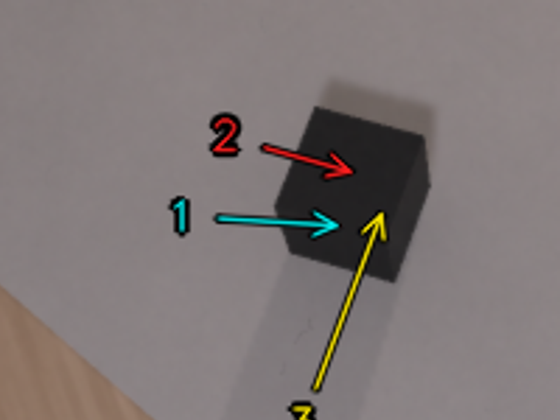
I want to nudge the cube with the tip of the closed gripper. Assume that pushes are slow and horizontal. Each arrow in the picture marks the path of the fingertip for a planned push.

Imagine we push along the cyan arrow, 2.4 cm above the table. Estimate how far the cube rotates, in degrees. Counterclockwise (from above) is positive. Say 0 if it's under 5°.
24
